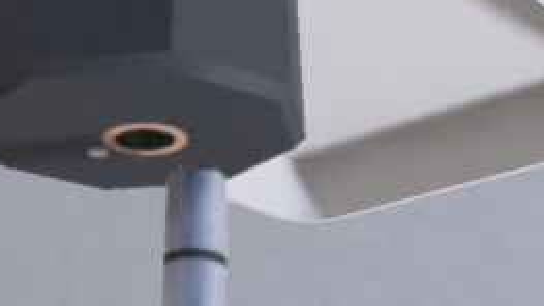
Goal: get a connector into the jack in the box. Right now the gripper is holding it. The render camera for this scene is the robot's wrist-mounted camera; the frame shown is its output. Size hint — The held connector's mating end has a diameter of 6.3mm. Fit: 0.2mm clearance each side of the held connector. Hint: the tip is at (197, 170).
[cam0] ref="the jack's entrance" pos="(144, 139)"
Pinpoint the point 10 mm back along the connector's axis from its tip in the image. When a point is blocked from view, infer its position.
(194, 268)
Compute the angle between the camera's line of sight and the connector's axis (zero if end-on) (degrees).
69°
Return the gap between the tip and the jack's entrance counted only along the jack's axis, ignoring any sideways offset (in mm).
3 mm
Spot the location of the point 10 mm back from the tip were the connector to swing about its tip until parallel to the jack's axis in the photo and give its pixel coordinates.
(197, 269)
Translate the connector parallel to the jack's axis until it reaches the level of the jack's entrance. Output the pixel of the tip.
(196, 139)
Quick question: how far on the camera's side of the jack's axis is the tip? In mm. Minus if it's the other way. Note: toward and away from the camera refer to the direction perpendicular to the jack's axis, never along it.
0
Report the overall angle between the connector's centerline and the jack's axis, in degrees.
3°
